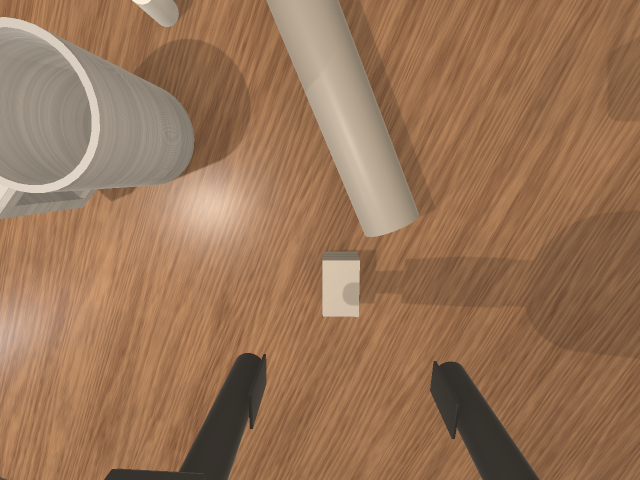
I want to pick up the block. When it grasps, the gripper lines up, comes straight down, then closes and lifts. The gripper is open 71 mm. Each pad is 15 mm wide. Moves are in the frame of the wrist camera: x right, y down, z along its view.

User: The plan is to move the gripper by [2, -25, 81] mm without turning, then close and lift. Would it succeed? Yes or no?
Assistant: Yes

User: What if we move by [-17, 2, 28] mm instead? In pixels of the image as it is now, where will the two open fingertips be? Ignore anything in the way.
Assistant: [243, 348] and [377, 353]

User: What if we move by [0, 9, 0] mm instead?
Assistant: [266, 390] and [431, 397]

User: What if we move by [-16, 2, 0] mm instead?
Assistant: [228, 373] and [392, 380]

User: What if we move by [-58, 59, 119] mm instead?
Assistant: [222, 377] and [307, 381]
